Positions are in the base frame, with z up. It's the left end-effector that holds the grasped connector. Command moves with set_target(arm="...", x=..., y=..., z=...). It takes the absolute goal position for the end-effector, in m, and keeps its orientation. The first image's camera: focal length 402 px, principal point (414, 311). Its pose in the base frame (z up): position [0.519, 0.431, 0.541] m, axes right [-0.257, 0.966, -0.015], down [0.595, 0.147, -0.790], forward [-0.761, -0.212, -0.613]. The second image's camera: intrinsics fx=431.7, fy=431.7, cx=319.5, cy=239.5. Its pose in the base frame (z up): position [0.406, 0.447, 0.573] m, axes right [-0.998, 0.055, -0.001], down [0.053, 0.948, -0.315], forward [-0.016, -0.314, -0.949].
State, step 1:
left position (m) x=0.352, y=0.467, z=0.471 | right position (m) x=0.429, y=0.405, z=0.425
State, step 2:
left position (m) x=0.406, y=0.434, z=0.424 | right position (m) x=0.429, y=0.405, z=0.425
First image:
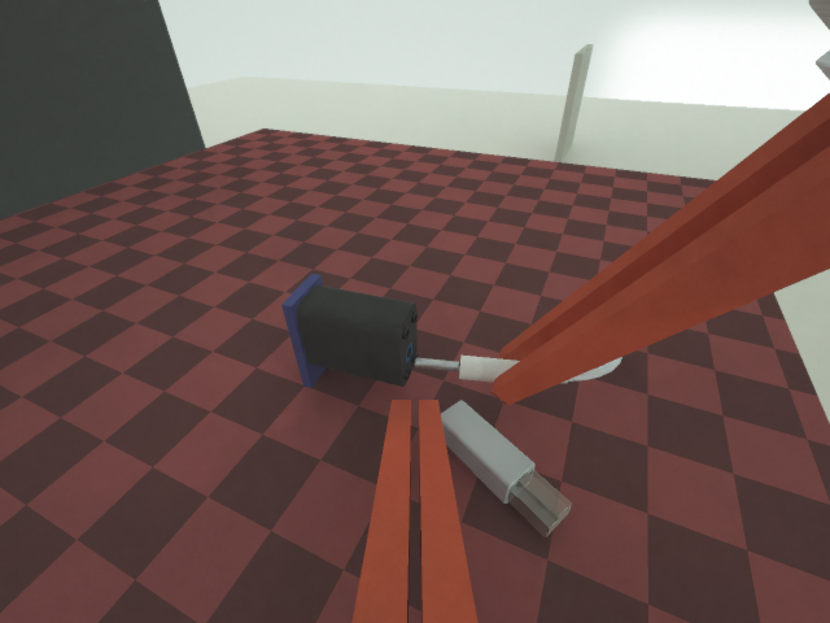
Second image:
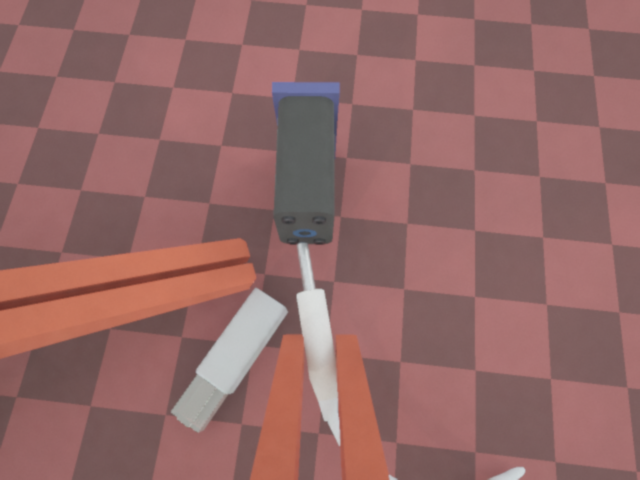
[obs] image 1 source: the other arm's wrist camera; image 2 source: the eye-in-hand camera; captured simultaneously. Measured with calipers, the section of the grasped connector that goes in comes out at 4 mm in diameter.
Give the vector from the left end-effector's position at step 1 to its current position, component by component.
x=0.054, y=-0.033, z=-0.047
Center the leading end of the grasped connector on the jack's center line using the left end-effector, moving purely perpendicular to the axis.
set_target(arm="left", x=0.405, y=0.434, z=0.428)
